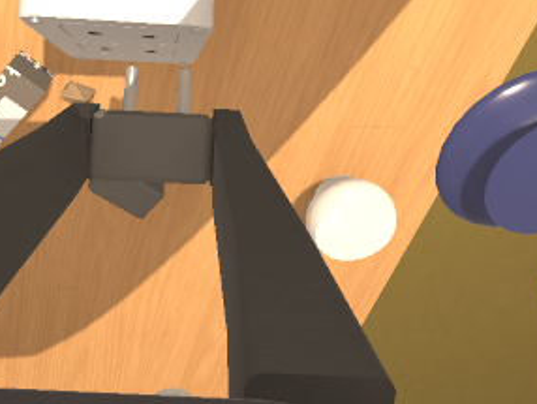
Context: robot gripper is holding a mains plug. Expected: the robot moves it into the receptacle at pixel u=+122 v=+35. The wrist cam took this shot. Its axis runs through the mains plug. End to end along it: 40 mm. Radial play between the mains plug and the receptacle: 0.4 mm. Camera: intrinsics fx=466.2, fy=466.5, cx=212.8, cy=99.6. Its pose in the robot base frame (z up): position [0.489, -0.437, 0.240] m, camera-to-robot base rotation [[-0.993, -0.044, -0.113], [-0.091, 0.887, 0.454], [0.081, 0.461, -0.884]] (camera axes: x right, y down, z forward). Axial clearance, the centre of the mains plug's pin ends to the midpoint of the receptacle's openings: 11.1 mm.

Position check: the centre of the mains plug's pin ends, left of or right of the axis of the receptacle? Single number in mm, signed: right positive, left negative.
13.4
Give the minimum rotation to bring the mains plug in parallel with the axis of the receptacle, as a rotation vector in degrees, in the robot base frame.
[-4, -1, 1]
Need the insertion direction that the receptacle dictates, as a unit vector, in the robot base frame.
[0.00, -0.86, -0.50]
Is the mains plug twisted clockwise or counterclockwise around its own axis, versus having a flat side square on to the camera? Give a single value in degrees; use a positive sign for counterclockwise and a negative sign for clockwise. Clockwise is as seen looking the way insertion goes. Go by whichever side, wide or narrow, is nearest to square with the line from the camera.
6.8
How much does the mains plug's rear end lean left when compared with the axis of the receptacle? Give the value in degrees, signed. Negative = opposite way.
1.2
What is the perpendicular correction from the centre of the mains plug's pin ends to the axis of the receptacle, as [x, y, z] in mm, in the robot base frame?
[13.4, 0.2, -0.3]
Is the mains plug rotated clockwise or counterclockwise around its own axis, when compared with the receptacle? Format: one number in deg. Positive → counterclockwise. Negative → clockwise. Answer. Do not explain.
6.3
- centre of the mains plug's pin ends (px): (158, 68)
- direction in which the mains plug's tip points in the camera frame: [0.05, -0.99, 0.12]
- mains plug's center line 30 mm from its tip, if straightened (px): (155, 152)
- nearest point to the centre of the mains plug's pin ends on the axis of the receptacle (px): (120, 66)
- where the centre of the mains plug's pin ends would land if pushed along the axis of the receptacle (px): (160, 37)
